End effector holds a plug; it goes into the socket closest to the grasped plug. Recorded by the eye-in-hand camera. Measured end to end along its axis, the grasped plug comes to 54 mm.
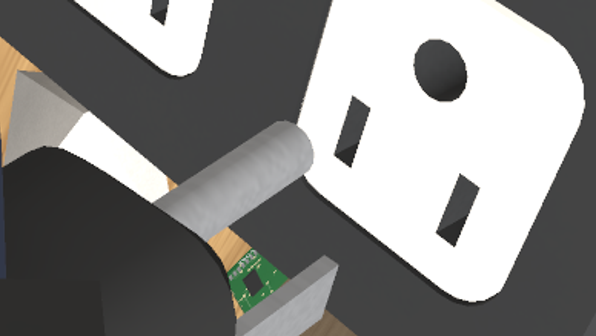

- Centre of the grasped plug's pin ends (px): (278, 200)
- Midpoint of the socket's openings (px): (419, 125)
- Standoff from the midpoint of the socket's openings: 16.2 mm
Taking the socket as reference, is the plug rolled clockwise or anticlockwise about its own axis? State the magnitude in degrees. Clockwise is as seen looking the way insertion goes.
1° anticlockwise
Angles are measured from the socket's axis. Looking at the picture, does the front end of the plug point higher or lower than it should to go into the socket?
higher
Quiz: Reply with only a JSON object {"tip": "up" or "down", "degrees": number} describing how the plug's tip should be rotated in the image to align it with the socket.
{"tip": "down", "degrees": 5}
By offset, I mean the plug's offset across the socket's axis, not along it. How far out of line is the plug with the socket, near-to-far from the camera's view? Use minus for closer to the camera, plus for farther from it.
+1.1 mm
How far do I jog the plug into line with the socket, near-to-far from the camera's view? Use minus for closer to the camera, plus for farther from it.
-1.1 mm
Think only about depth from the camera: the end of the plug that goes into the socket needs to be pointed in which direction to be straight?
Toward the camera
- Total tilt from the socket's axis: 6°
